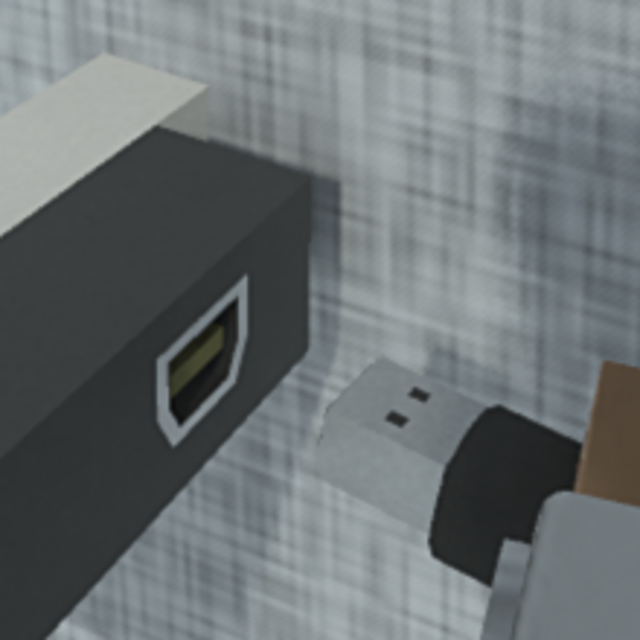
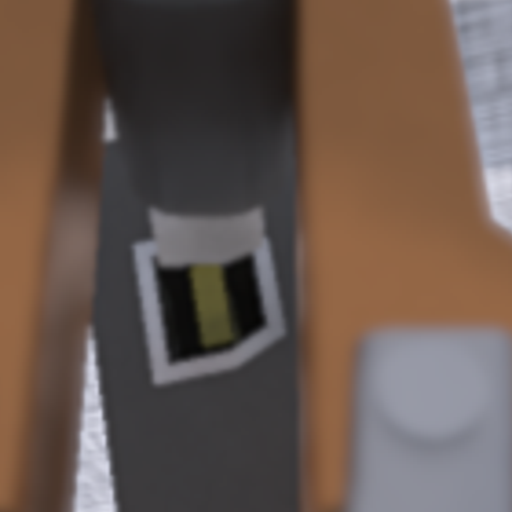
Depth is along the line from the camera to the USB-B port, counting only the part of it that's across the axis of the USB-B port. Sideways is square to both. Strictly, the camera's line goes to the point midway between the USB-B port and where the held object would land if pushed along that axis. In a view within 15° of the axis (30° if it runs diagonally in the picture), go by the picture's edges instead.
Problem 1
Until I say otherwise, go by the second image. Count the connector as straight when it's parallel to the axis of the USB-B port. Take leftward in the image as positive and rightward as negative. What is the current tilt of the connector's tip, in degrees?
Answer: 5°
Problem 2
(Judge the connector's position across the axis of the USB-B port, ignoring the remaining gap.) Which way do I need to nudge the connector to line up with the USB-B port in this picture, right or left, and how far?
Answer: Left, 2.3 mm
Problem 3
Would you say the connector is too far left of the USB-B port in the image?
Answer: No
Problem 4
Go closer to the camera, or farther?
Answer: Closer.
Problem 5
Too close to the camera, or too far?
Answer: Too far.
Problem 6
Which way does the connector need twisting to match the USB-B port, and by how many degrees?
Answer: Counterclockwise, 10°
